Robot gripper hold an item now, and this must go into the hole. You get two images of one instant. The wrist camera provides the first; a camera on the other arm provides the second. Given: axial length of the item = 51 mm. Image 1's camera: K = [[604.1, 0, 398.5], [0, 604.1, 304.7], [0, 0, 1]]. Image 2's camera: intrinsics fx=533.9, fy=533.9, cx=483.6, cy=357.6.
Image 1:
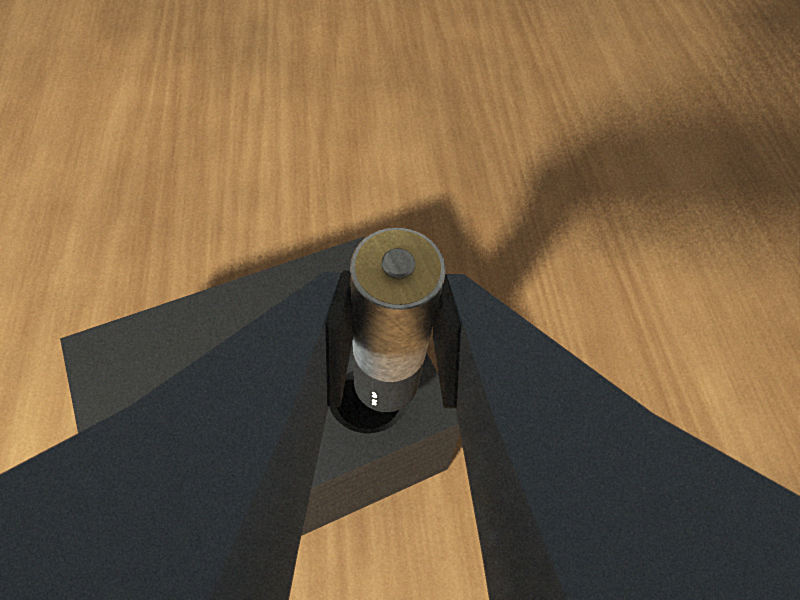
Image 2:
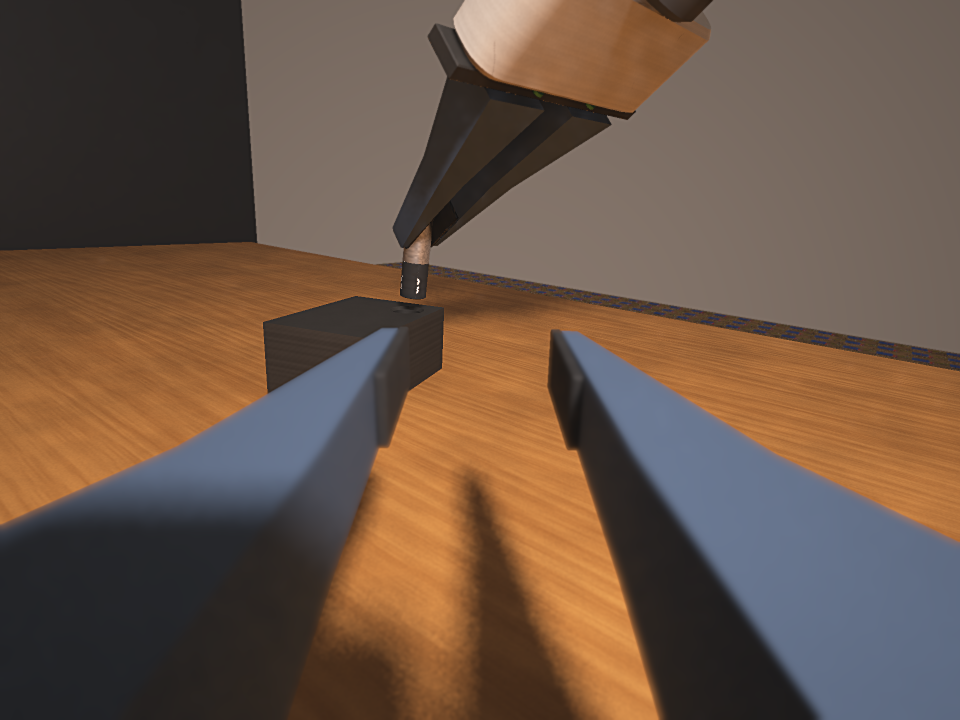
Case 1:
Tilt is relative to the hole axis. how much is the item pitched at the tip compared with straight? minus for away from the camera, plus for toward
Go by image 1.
-5°

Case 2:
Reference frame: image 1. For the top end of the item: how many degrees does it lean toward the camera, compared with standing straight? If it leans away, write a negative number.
+5°

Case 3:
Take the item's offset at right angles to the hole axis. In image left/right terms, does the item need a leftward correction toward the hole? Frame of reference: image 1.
Yes

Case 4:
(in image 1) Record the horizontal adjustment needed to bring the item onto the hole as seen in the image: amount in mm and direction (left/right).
4.0 mm left

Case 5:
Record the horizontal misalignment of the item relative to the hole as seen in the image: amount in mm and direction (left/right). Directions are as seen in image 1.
4.0 mm right
